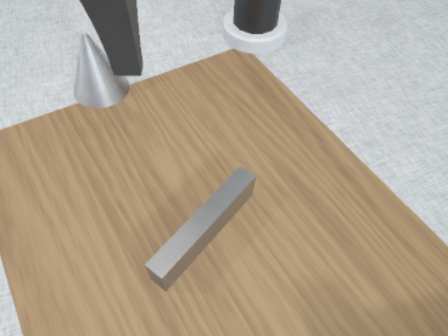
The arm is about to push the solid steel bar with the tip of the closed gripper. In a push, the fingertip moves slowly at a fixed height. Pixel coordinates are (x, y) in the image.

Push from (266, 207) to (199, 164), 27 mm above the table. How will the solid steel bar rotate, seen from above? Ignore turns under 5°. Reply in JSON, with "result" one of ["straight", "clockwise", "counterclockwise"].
{"result": "counterclockwise"}
